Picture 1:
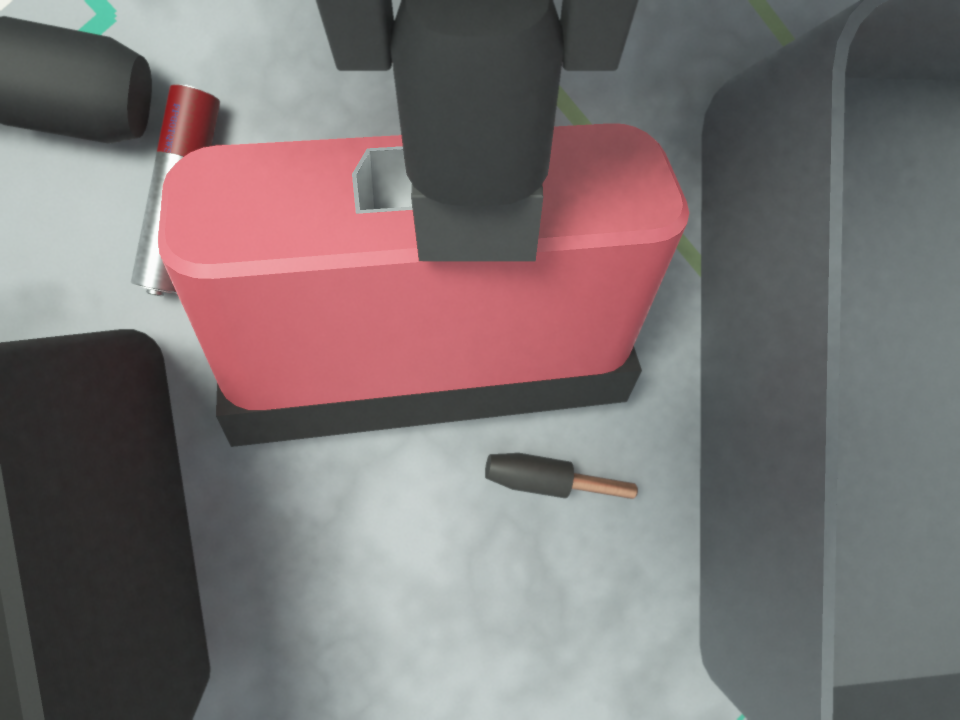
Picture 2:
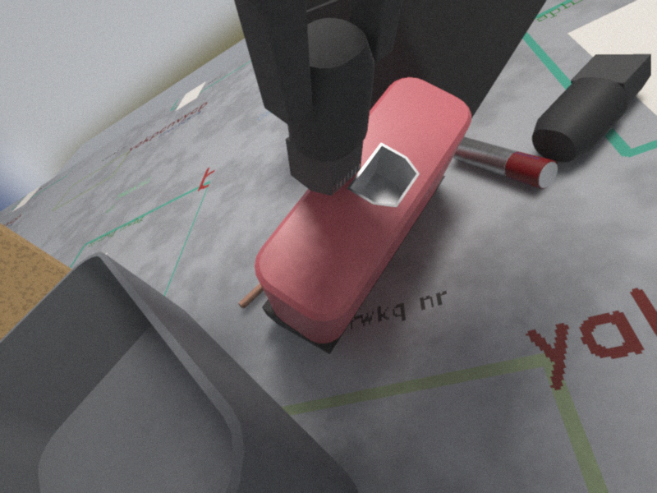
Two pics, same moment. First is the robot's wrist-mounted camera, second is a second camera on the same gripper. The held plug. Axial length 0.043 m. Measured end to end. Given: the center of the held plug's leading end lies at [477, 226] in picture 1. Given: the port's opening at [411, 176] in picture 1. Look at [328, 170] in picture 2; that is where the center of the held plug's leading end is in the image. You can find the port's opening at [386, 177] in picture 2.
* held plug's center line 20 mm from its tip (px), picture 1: [477, 138]
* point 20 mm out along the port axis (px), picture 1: [409, 80]
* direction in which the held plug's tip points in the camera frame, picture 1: [0.00, 0.47, 0.88]
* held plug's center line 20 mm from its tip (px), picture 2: [328, 121]
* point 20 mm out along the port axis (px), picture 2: [397, 137]
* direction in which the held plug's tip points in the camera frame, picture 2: [0.00, 0.47, 0.88]
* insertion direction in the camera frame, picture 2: [-0.02, 0.37, 0.93]
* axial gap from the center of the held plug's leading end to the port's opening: 2 mm
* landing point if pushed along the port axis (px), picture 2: [328, 174]
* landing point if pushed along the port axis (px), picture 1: [476, 237]
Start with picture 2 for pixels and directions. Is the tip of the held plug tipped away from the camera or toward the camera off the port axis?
toward
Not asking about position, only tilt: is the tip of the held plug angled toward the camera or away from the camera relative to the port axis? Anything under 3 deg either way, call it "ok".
toward
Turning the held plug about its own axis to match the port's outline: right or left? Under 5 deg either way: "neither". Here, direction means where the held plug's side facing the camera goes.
right
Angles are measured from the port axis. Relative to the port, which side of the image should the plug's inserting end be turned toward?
Left
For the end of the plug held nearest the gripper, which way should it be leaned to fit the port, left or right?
right
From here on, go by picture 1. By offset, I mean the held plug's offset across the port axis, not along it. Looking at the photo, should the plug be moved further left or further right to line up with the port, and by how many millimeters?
Further left, 12 mm
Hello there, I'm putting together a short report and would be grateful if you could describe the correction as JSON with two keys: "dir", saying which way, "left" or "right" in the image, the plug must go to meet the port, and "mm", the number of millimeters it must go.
{"dir": "left", "mm": 12}
